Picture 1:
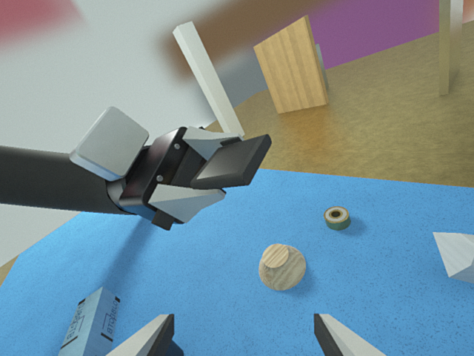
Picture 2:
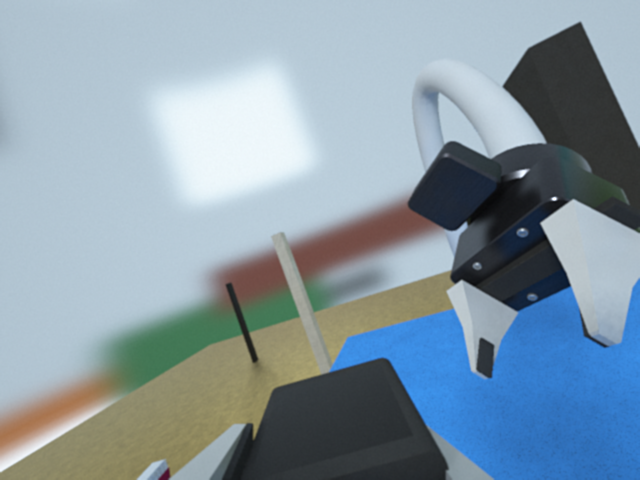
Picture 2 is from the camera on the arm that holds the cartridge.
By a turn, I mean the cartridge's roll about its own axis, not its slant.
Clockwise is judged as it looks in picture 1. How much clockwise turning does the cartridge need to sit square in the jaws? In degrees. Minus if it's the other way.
-15
